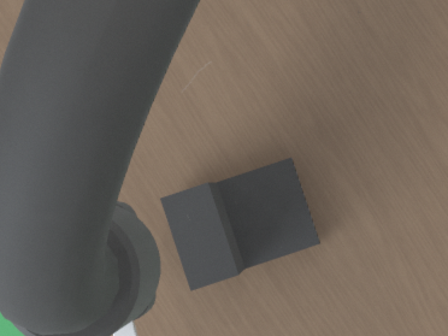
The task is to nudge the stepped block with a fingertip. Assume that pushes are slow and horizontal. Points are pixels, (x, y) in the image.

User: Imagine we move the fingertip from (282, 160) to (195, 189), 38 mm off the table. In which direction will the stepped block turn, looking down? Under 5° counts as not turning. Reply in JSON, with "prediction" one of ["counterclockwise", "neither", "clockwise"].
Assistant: {"prediction": "counterclockwise"}
